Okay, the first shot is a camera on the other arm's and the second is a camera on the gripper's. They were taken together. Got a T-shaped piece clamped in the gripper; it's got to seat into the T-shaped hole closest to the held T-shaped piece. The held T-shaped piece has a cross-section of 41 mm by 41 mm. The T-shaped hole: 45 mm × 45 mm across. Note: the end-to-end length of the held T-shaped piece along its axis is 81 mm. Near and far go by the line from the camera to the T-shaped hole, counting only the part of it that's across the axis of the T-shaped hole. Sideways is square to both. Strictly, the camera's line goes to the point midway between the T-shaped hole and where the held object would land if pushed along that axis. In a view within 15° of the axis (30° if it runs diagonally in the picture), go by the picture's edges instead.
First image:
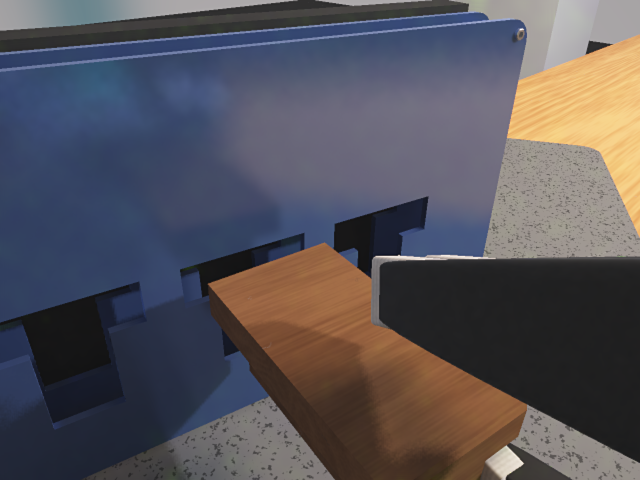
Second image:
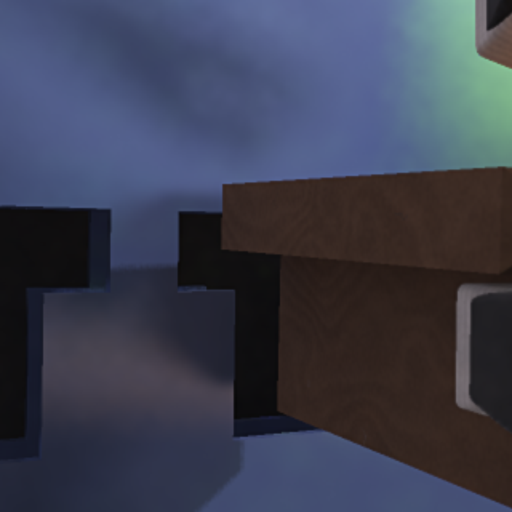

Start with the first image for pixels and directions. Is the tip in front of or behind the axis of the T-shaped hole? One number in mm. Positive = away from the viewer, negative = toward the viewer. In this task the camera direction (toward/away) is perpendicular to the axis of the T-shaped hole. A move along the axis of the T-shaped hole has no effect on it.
-5
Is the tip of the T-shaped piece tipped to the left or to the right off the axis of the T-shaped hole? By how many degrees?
2° left
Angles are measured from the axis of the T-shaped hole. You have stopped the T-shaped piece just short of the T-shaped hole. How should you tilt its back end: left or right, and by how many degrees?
Left, 2°
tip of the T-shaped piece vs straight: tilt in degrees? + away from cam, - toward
-2°
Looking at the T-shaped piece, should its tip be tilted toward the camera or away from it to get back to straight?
away
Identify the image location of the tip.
(269, 311)
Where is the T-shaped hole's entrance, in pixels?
(249, 303)
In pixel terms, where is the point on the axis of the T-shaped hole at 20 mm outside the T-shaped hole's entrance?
(275, 336)
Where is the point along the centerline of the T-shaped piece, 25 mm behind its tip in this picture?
(312, 357)
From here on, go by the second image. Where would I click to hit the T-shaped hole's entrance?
(287, 325)
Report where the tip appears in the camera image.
(320, 297)
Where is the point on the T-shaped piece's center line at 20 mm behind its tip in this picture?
(375, 306)
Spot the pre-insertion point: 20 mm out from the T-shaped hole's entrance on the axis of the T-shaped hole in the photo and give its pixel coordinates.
(329, 334)
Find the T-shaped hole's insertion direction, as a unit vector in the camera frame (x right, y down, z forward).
[-0.51, -0.01, 0.86]
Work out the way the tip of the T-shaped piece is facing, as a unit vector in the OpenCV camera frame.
[-0.55, -0.03, 0.83]
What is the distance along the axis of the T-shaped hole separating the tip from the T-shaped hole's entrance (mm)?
15
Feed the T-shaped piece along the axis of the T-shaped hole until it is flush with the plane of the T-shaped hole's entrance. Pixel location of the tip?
(290, 293)
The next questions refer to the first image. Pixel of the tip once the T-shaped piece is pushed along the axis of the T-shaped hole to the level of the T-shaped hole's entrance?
(250, 288)
